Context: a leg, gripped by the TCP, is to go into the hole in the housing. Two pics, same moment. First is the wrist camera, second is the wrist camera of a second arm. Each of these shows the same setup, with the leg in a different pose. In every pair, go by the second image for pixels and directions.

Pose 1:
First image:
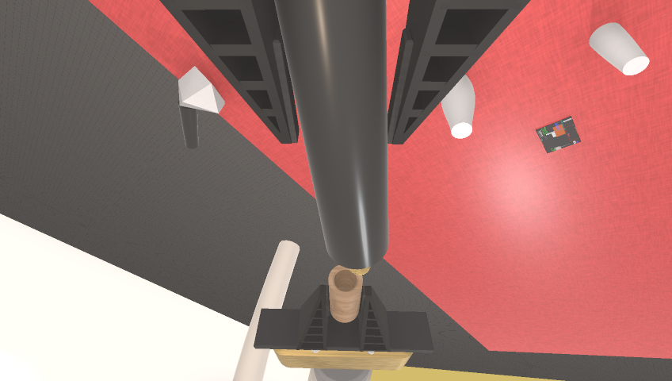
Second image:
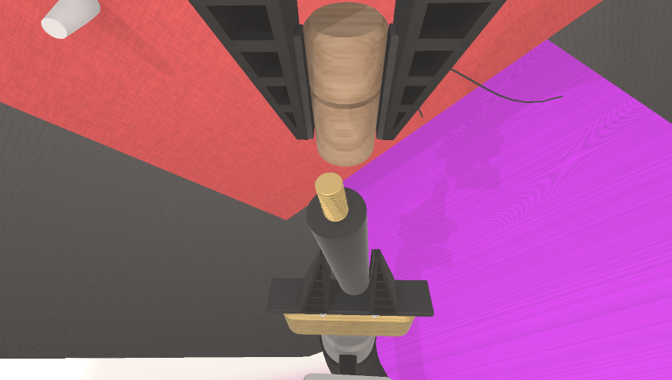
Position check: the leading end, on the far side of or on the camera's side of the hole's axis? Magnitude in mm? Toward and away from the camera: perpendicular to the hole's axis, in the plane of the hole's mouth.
Camera's side, 2 mm
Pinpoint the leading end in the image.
[328, 182]
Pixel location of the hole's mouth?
[345, 144]
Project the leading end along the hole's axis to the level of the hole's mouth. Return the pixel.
[325, 149]
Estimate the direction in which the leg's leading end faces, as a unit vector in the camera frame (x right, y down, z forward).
[-0.14, -0.57, -0.81]
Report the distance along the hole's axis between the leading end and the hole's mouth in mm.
17 mm

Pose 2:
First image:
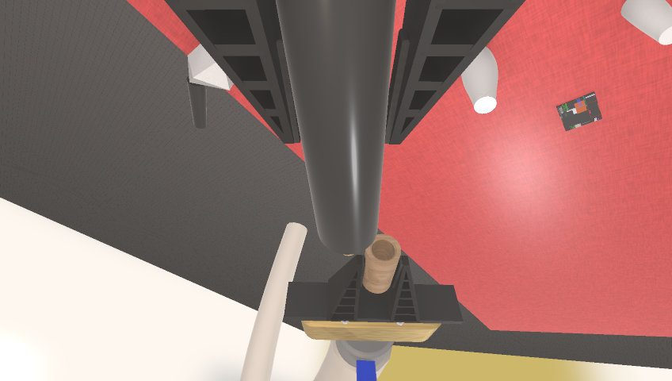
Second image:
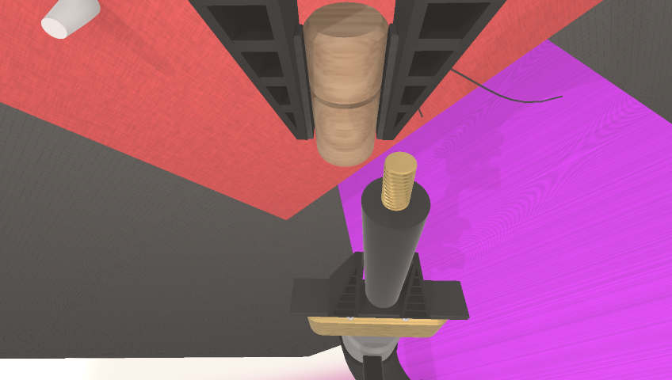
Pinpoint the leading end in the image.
[400, 161]
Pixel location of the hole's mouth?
[345, 144]
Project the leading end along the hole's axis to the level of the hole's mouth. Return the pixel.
[403, 149]
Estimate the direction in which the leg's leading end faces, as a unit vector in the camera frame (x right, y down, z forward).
[-0.07, -0.65, -0.76]
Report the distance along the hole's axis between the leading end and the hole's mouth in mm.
5 mm

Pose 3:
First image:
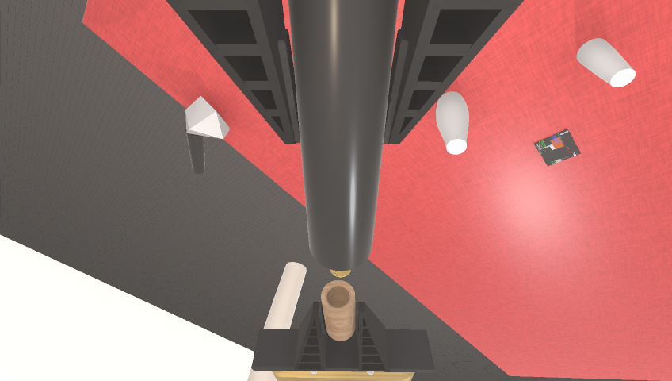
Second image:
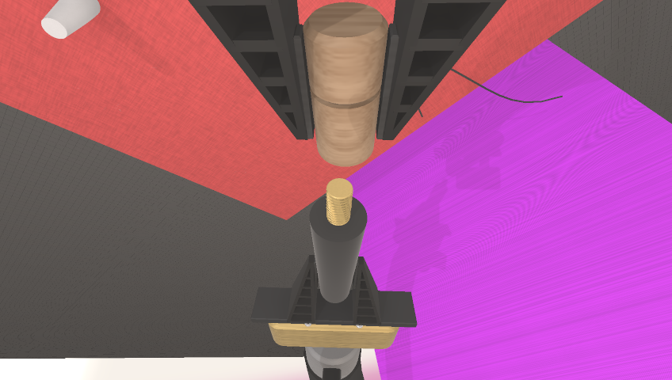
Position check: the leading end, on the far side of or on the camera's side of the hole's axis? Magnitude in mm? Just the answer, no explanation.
Far side, 1 mm
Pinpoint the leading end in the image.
[339, 187]
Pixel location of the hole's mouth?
[345, 144]
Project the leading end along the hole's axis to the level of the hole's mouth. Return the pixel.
[338, 143]
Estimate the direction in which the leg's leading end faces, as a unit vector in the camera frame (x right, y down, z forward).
[0.02, -0.62, -0.78]
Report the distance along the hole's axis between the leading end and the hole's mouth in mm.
23 mm

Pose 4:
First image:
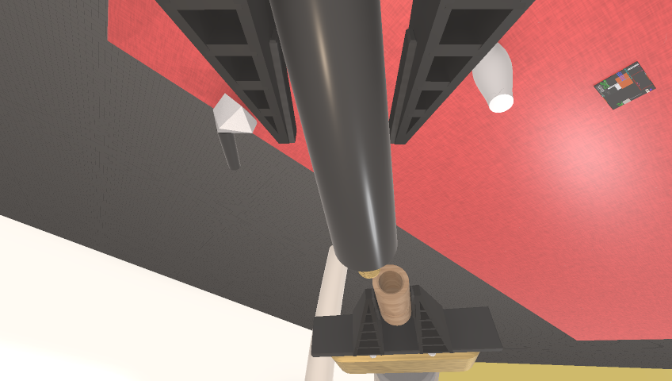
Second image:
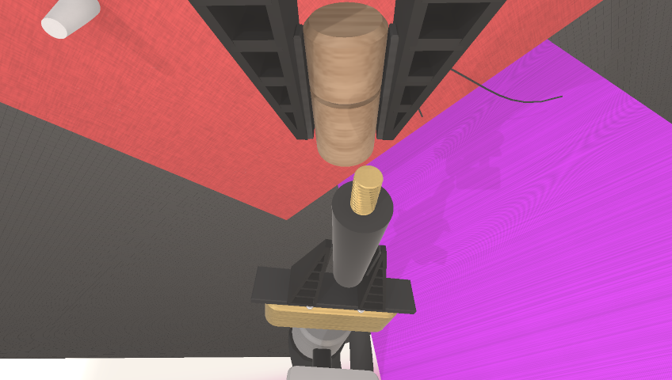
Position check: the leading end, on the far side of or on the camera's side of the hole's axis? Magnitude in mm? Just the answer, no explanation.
0 mm
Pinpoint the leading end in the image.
[368, 176]
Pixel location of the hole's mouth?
[345, 144]
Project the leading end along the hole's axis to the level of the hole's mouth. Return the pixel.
[372, 146]
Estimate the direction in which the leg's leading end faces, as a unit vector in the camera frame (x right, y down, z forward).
[0.03, -0.55, -0.83]
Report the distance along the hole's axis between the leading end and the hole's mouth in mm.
14 mm

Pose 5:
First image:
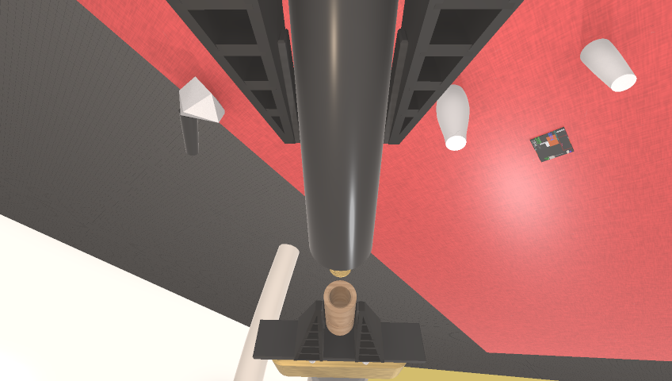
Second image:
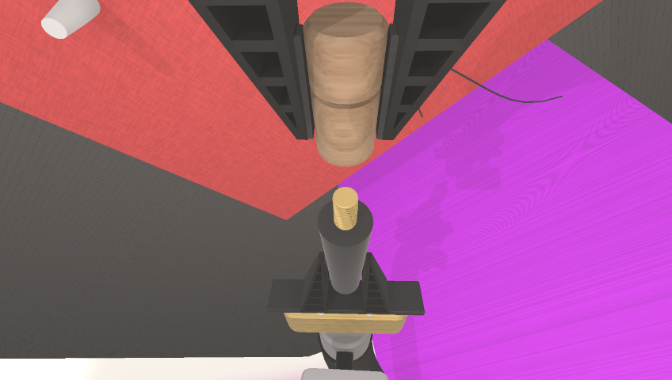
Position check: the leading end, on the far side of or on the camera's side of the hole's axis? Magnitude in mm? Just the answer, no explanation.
0 mm
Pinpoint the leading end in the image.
[345, 196]
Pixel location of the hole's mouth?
[345, 144]
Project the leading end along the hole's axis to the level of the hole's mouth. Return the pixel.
[345, 144]
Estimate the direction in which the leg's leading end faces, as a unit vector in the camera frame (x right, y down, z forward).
[-0.03, -0.56, -0.83]
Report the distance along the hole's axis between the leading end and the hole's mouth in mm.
28 mm

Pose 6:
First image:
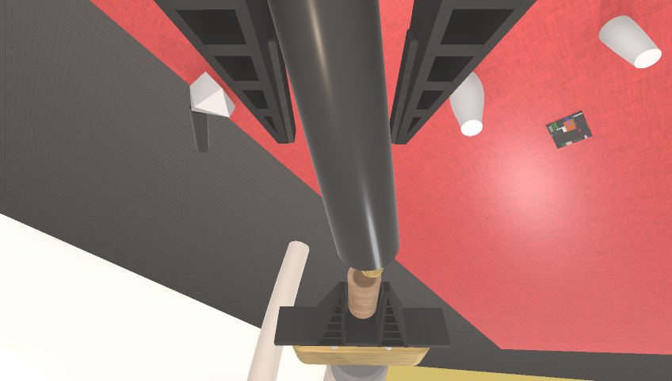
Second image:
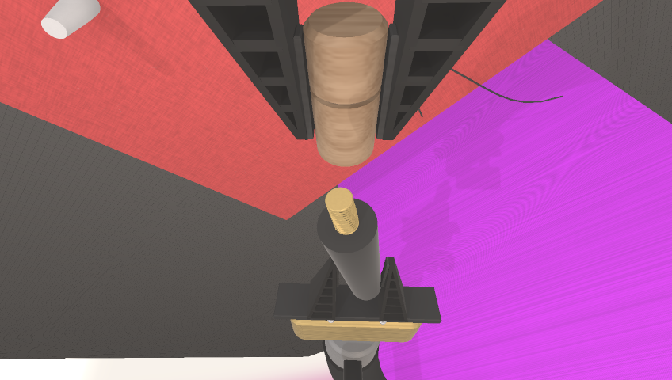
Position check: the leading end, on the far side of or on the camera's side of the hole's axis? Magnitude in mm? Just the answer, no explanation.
Camera's side, 6 mm
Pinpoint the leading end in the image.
[338, 198]
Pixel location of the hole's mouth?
[345, 144]
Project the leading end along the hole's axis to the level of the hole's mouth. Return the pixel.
[337, 161]
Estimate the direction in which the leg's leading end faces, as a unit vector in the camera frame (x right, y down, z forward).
[-0.17, -0.55, -0.81]
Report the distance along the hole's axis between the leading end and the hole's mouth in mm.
19 mm
